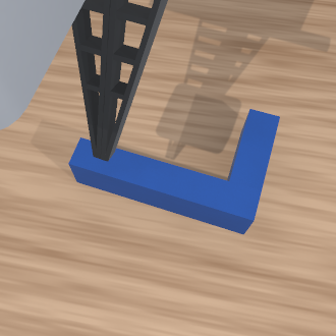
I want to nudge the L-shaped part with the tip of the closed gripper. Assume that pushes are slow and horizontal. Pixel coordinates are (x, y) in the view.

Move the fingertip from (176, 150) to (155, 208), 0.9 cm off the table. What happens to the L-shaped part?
It slides, and turns counterclockwise by about 20° (seen from above).
